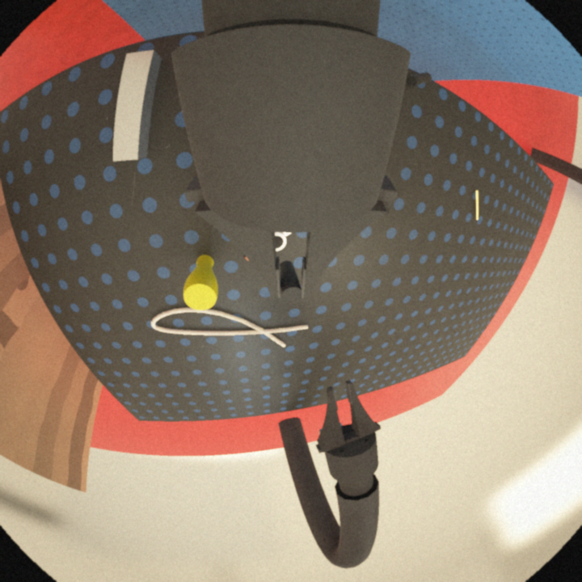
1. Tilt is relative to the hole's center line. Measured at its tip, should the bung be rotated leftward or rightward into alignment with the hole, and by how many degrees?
Leftward, 6.4°

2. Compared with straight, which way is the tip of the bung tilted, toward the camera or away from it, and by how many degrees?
Toward the camera, 7.2°

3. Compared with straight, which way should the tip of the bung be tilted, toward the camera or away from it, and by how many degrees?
Away from the camera, 7.2°

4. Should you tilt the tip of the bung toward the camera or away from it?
away
